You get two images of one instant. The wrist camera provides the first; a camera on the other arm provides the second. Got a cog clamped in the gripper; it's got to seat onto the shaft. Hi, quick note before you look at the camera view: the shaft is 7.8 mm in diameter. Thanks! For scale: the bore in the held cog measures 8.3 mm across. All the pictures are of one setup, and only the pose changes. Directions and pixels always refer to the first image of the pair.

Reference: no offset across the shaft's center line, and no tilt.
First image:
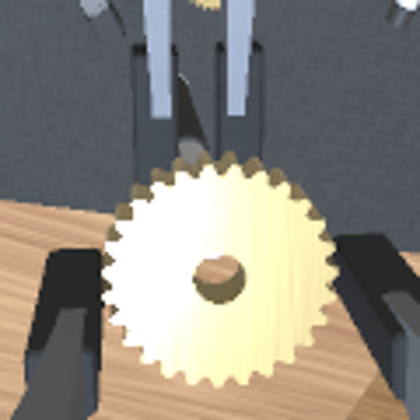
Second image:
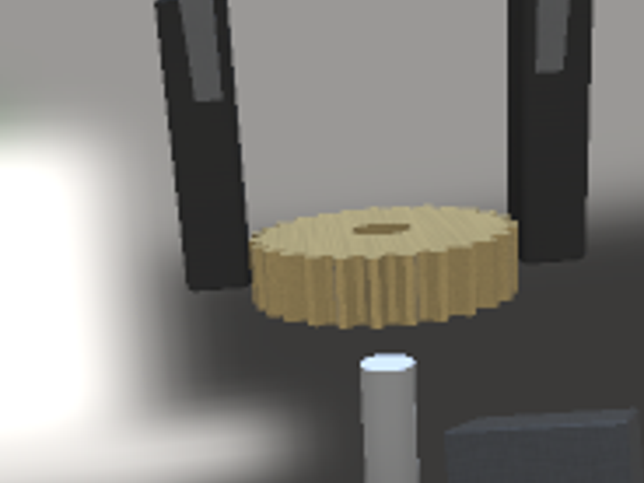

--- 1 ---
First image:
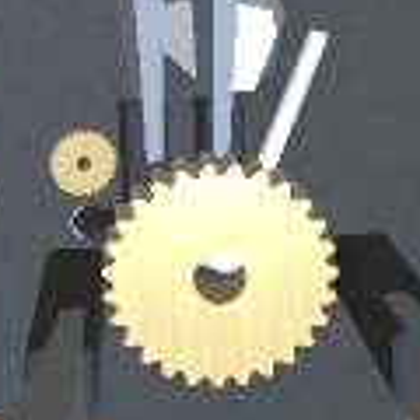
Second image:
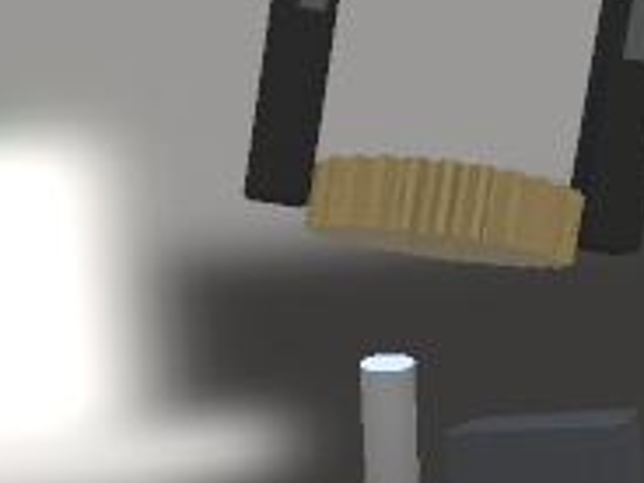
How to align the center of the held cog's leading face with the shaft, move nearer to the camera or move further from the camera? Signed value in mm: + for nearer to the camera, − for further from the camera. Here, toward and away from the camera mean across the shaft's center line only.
-7.1
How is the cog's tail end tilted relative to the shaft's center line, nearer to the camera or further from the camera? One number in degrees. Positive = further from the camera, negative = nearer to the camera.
-8
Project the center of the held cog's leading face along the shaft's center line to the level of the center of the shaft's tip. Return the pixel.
(187, 252)

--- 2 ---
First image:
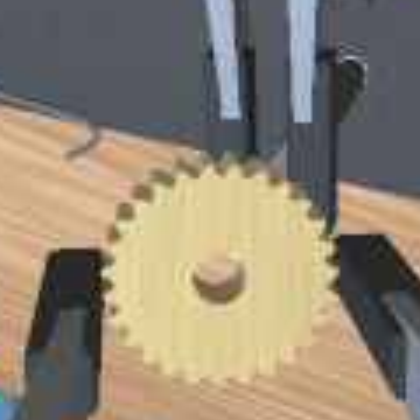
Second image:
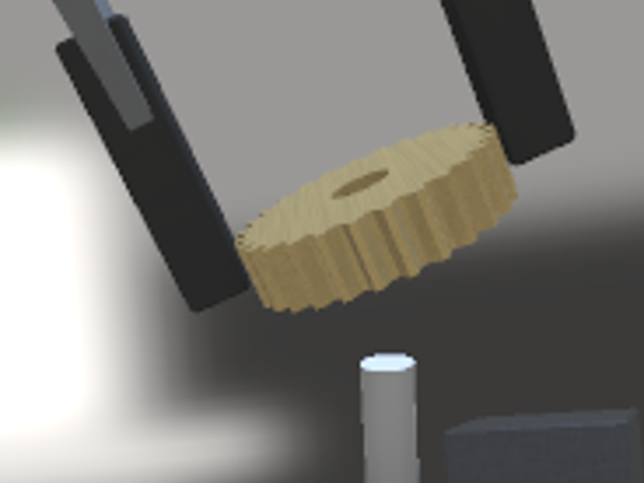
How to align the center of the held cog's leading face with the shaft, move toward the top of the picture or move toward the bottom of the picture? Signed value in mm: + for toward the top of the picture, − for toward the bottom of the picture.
-3.8
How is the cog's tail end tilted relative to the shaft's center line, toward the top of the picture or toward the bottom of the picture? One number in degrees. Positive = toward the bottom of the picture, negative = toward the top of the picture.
-3
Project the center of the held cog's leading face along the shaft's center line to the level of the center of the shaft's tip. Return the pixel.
(241, 221)

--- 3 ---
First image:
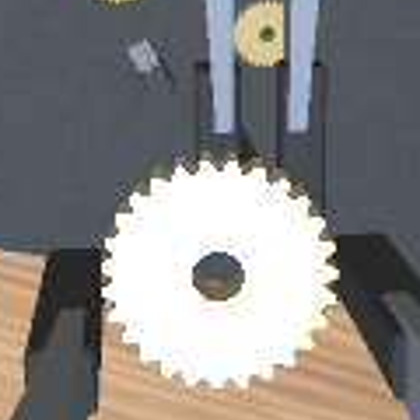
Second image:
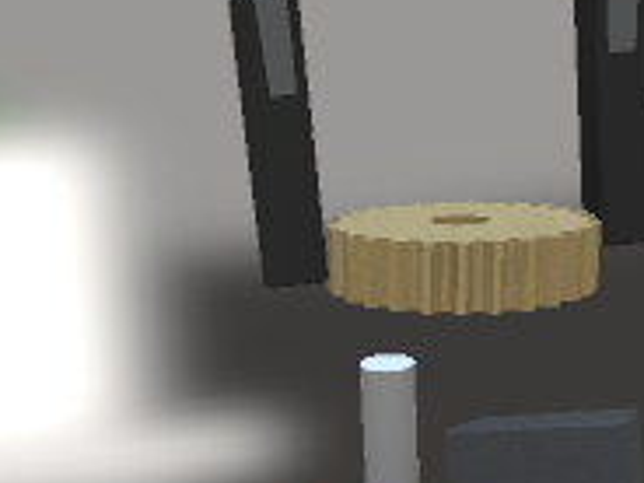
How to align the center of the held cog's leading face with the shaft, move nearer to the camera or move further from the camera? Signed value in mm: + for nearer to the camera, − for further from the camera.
-3.3
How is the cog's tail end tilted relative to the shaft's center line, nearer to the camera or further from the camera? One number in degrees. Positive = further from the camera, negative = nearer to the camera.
1
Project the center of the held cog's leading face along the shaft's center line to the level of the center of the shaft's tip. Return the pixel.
(214, 242)
